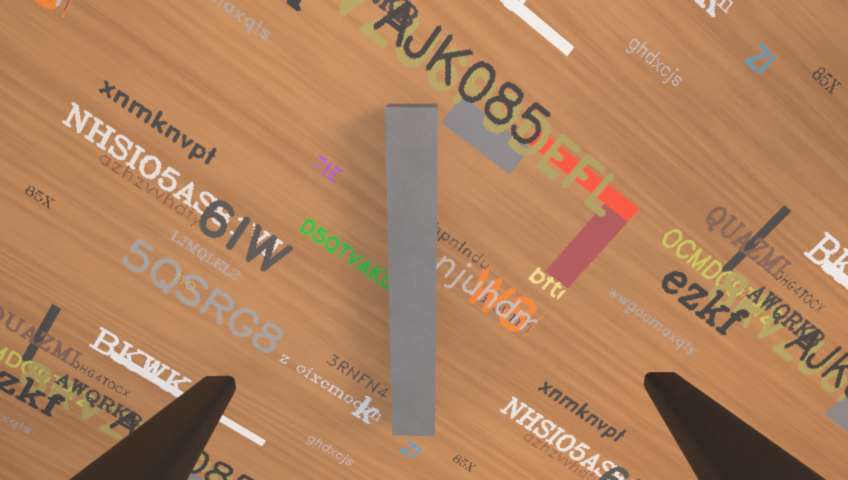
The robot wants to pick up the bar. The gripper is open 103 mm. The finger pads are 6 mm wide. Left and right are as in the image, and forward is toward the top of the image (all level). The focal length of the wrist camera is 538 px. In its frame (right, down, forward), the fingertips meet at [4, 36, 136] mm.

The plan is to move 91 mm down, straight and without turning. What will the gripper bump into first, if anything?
The table

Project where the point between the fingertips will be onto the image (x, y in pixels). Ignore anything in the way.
[436, 257]

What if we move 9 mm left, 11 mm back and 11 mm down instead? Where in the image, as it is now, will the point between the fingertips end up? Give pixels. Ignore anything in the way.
[405, 392]

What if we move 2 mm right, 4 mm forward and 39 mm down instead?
[444, 303]

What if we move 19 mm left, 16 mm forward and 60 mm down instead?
[381, 243]

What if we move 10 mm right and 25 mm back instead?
[474, 464]

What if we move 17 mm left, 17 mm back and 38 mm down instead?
[386, 360]

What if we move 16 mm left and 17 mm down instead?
[379, 348]

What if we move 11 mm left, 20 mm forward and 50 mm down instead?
[405, 242]
